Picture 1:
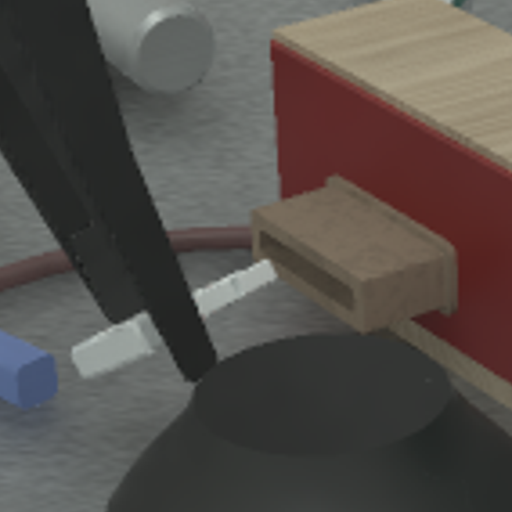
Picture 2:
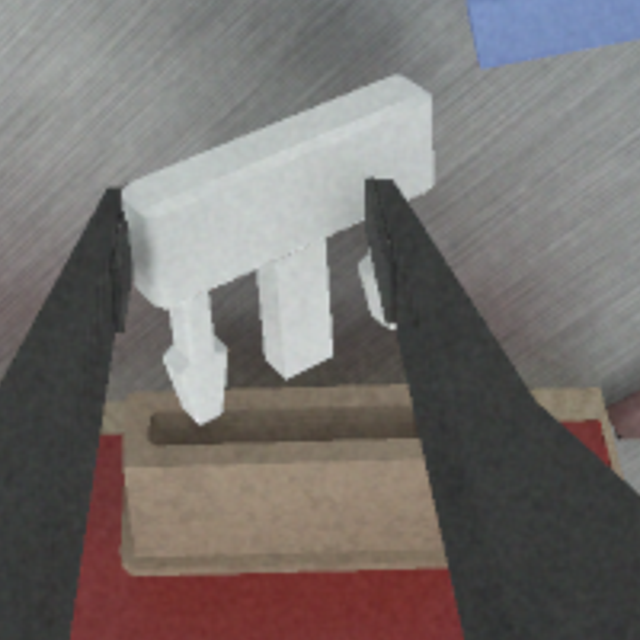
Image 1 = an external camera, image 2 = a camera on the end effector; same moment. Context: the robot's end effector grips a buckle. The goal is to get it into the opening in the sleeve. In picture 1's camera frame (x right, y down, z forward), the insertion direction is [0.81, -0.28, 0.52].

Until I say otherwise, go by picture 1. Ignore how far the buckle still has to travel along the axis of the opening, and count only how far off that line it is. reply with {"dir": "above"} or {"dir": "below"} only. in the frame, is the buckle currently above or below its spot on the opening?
{"dir": "above"}
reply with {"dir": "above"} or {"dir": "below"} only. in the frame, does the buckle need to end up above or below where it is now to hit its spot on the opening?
{"dir": "below"}
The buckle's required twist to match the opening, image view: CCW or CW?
CW
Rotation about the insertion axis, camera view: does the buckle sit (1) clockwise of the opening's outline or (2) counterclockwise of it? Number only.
2
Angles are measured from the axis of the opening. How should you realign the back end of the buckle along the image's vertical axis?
Tilt it up
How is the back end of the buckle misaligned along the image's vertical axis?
Tilted down
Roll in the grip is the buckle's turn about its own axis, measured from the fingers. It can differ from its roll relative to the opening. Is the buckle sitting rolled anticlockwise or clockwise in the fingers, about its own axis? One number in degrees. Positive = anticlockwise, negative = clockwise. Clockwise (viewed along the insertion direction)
32
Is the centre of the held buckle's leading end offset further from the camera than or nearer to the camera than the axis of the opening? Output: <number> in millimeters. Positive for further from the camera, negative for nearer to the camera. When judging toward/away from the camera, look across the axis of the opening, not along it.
0.7
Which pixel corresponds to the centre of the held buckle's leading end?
[243, 281]
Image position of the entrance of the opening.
[306, 270]
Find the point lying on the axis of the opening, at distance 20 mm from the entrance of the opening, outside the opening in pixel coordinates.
[226, 295]
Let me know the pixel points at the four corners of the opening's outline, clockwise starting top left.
[259, 228], [353, 289], [355, 314], [260, 252]
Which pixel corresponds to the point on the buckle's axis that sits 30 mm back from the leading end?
[127, 342]
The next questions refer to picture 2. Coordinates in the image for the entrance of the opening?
[288, 424]
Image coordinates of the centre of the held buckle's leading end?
[299, 360]
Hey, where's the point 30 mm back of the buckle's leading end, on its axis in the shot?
[284, 172]
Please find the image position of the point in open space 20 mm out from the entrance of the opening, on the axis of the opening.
[287, 328]
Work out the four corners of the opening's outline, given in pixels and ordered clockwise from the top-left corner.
[150, 411], [426, 403], [431, 437], [148, 446]
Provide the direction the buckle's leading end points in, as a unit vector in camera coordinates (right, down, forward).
[0.09, 0.86, 0.50]
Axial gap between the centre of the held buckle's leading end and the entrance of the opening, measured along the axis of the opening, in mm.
15.0 mm
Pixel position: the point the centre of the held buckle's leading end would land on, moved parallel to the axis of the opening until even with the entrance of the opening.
[299, 431]
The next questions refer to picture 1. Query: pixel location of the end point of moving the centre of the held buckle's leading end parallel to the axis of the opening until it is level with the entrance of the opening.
[302, 262]
